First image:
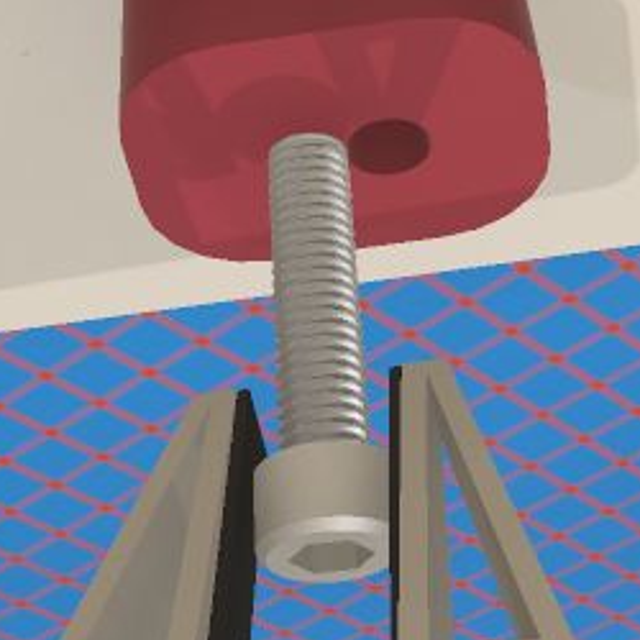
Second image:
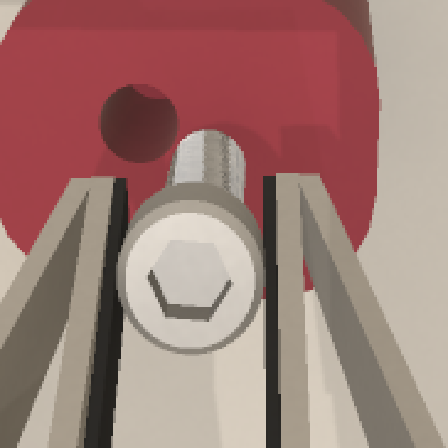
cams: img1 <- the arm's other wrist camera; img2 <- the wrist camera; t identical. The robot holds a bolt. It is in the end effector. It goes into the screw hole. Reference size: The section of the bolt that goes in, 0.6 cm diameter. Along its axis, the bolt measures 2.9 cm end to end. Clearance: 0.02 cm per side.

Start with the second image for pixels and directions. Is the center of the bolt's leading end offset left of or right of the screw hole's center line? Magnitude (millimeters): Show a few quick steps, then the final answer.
Tip at (208, 166), screw hole at (138, 123)
Gap along the axis ≈ 1.5 mm
Pushed straight in, it lands at (209, 159)
Its miss has a component of 77.5 px right
Scale that way ≈ 12.46 px/mm
Offset = 77.5 / 12.46 = 6.2 mm
Answer: 6.2 mm right
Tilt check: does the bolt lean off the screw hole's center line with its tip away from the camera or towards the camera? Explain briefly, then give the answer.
If it were straight, the bolt would be seen about 20° from end-on
It's seen about 14° from end-on
Its back end leans 20 - 14 = 6° towards the camera, so its tip points away from the camera
Answer: away
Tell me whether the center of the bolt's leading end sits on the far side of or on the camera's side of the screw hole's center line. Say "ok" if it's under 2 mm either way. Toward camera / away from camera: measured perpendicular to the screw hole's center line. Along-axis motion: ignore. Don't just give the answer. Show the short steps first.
The second image: tip at (208, 166), screw hole at (138, 123)
The first image: tip at (307, 153), screw hole at (388, 147)
Let g be the gap along the axis, d the offset away from the second image's camera, and s the offset to the right in the second image
s ≈ 6.2 mm
In the second image it looks 1.3 mm out along the axis: 0.33 g + 0.94 d - 0.06 s = 1.3
In the first image it looks -0.3 mm out along the axis: 0.78 g - 0.62 d - 0.11 s = -0.3
Solving: g = 1.5 mm, d = 1.3 mm
Answer: ok
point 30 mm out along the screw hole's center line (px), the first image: (435, 540)
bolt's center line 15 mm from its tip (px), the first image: (319, 347)
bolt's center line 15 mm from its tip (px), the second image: (199, 219)
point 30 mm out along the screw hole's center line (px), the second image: (86, 283)
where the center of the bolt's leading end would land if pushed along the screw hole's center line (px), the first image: (306, 136)
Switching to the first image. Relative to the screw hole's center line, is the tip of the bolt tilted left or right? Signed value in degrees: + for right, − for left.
1
